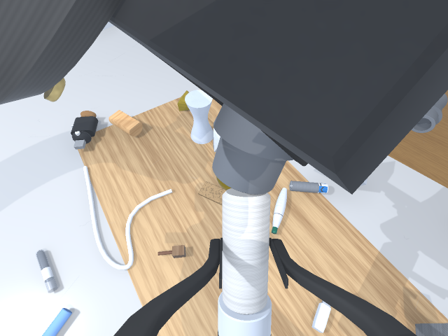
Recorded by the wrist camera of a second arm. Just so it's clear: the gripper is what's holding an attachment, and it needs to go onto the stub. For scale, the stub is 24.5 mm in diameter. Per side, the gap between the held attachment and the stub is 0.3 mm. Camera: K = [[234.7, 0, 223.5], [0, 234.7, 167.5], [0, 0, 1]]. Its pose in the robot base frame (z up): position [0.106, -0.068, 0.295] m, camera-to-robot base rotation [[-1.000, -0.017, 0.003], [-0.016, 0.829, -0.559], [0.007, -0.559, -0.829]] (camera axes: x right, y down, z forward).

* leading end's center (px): (243, 173)
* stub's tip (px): (246, 191)
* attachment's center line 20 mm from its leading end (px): (256, 140)
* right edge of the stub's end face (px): (266, 192)
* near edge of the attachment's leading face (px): (239, 191)
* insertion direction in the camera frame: [0.00, 0.99, 0.15]
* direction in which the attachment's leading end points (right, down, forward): [-0.26, 0.82, 0.52]
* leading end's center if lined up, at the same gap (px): (246, 175)
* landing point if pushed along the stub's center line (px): (243, 188)

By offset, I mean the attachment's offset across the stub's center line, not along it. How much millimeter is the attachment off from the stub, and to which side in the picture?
1 mm to the left

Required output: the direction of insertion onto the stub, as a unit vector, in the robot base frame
[-0.02, 0.73, -0.68]

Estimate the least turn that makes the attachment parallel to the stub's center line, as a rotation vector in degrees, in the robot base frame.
[23, 11, 11]

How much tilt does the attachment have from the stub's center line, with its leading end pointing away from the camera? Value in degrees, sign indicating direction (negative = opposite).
22

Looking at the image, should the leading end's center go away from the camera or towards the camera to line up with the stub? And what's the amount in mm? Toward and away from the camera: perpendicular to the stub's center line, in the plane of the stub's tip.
towards, 6 mm

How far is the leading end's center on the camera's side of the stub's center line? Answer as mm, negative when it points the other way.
-6

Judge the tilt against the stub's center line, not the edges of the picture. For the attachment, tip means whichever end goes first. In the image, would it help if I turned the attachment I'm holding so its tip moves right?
Yes

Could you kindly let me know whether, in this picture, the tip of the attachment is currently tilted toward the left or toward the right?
The tip is tilted toward the left.

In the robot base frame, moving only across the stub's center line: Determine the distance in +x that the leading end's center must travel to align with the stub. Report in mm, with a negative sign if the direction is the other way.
-1
